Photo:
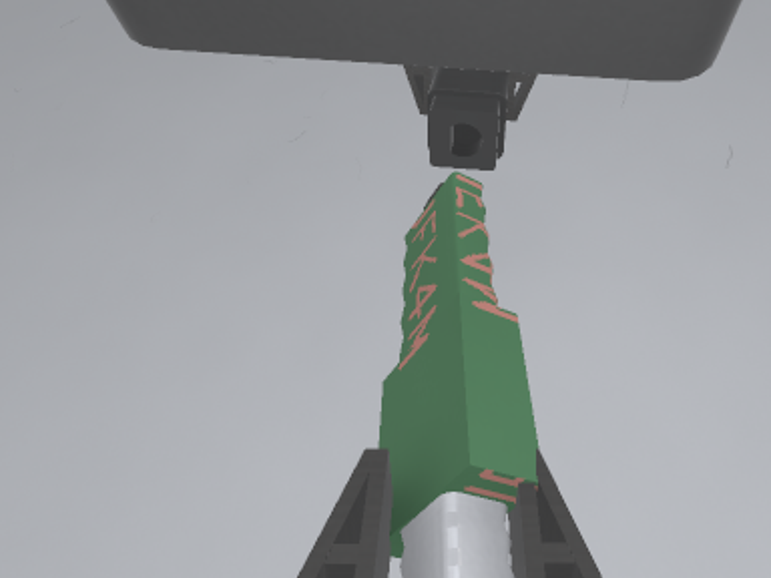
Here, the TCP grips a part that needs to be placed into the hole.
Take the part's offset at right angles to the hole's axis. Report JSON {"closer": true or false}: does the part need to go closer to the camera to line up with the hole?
{"closer": false}
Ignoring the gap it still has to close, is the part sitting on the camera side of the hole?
Yes
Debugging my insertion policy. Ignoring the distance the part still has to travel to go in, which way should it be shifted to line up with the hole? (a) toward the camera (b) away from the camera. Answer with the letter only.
b
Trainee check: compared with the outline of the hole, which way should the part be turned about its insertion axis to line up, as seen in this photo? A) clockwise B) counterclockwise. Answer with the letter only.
B
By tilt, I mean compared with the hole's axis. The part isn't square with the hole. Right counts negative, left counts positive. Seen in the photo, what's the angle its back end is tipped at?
-9°
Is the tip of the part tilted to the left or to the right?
The tip is tilted to the left.
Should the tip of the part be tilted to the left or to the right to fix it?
The tip should be tilted to the right.
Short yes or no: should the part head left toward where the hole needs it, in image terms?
No
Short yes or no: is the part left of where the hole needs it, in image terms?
Yes
